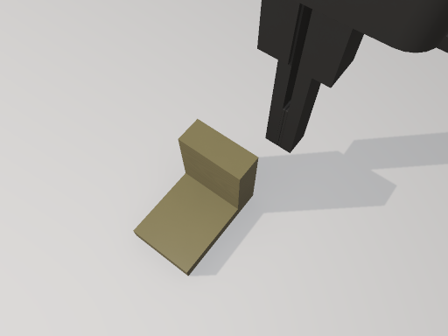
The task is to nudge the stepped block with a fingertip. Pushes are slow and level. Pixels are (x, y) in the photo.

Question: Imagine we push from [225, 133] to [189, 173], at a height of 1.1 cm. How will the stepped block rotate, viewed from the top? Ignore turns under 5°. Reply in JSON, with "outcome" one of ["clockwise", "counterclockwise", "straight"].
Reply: {"outcome": "counterclockwise"}
